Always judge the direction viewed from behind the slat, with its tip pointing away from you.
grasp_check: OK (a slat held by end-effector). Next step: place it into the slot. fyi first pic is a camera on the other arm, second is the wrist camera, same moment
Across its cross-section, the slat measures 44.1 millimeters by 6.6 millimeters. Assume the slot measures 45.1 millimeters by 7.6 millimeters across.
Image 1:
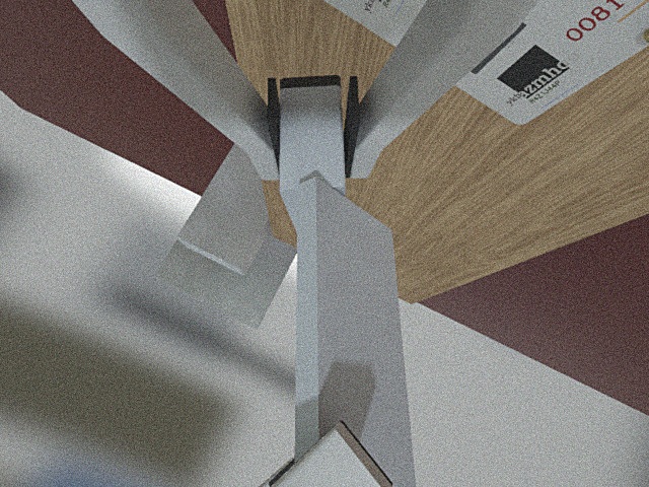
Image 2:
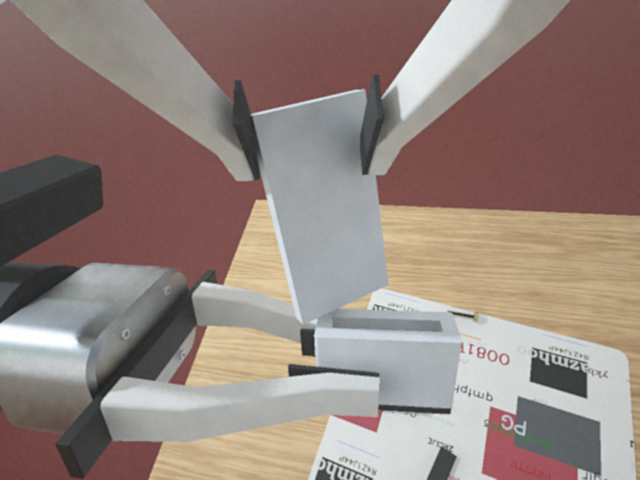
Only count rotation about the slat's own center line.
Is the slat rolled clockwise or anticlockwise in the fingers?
Anticlockwise
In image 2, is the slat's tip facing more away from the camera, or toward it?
Away
